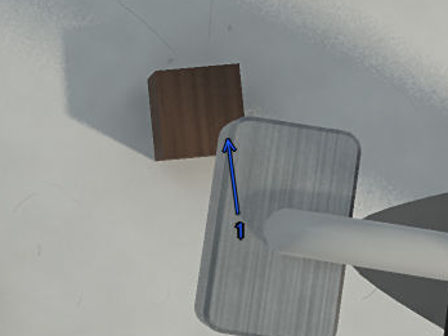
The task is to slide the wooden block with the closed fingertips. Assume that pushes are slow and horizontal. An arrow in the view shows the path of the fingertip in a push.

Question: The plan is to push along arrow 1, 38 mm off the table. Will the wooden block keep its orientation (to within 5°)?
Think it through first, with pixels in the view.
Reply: The push goes from [237, 213] to [228, 140].
In the view, it goes mostly up.
The center of mass is at [195, 114]. Projected to the push's height, it's at [199, 112].
The push's line passes right of the center of mass.
Pushing up, right of the center of mass, turns it counterclockwise.
Answer: No
